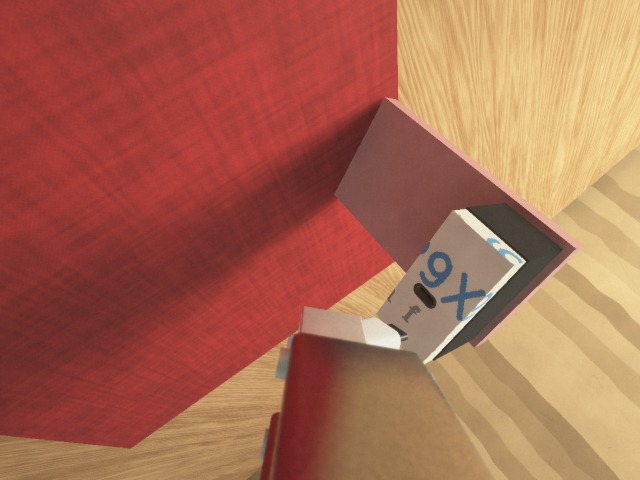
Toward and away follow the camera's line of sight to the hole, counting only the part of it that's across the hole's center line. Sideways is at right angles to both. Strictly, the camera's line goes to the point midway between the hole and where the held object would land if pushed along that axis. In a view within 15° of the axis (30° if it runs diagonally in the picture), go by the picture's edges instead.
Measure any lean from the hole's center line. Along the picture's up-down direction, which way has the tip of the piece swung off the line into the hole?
Downward
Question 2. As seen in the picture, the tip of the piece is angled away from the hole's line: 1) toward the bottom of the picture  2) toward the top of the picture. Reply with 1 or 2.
1
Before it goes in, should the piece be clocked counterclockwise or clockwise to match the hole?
clockwise
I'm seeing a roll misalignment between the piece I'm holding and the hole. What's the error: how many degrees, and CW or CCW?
24° CCW
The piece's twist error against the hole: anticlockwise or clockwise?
The twist error is anticlockwise.
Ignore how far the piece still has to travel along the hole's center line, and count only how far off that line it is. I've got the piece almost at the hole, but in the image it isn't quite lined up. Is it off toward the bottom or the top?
bottom
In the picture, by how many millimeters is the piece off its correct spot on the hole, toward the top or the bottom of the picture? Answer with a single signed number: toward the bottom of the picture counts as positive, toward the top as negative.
+8 mm
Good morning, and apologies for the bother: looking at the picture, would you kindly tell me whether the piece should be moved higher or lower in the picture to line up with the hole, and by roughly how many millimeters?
Higher, by 8 mm
